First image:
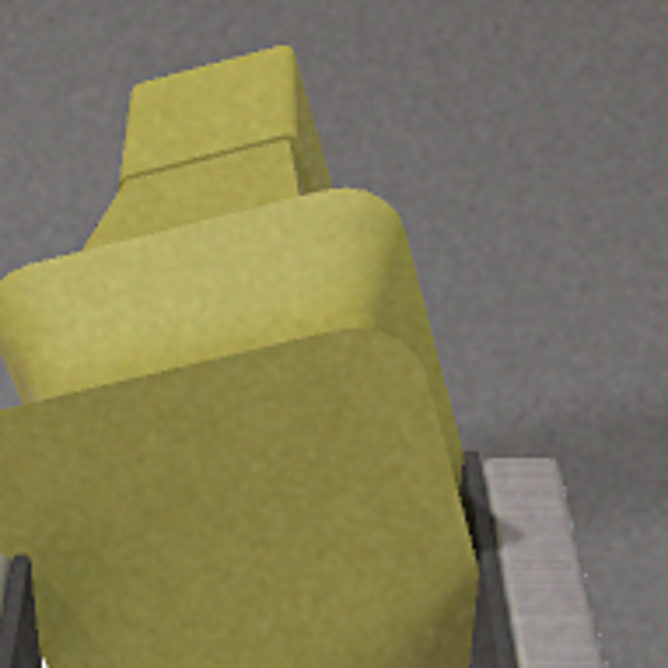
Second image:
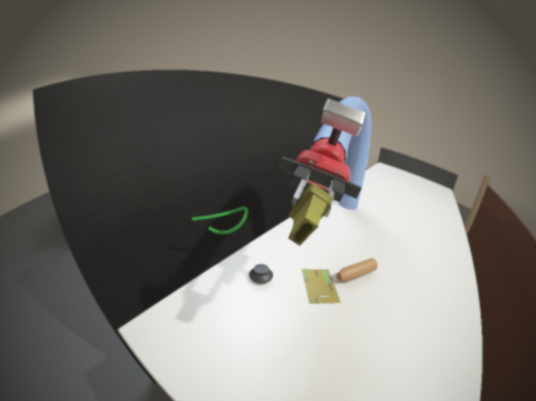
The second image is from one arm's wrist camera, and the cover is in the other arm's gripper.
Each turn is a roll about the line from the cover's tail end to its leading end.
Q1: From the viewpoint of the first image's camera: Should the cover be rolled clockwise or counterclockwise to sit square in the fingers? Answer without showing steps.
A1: Clockwise
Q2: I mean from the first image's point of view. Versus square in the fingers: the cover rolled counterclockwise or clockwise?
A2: Counterclockwise
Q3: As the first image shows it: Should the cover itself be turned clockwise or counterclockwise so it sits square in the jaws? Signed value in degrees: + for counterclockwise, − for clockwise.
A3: -16
